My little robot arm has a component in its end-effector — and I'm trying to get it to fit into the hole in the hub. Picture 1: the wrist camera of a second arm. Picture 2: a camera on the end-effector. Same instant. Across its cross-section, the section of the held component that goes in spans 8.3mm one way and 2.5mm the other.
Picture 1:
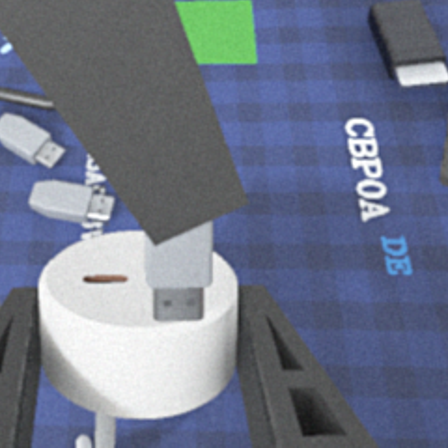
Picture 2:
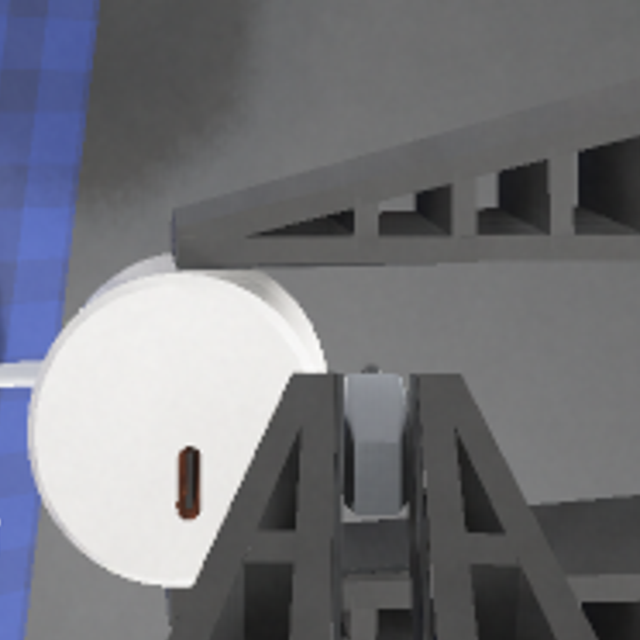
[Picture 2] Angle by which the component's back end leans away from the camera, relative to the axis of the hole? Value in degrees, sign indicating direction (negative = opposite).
+1
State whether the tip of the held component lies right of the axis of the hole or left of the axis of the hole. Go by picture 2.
Right
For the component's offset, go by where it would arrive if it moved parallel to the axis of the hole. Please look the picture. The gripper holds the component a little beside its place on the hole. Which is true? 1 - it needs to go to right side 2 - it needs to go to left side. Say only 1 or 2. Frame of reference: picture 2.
2
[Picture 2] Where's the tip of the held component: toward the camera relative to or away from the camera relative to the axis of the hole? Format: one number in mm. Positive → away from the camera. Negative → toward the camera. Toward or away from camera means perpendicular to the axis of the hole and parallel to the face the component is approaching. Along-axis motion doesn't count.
-15.3
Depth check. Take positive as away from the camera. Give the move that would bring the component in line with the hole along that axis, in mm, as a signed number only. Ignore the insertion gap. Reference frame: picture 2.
+15.3
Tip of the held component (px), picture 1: (178, 318)
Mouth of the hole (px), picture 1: (105, 278)
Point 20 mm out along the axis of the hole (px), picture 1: (103, 179)
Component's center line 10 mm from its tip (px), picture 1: (178, 259)
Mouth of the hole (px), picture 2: (189, 483)
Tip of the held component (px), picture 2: (371, 399)
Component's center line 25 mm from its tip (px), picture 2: (376, 473)
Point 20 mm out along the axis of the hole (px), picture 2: (168, 548)
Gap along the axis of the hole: 5.9 mm
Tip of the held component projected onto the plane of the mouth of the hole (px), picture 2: (370, 385)
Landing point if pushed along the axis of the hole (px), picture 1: (178, 352)
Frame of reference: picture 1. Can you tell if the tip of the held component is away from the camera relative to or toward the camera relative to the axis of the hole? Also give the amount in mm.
Toward, 22.4 mm
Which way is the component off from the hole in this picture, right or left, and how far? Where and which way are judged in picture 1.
Right, 12.7 mm
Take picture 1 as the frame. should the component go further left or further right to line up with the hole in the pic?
further left
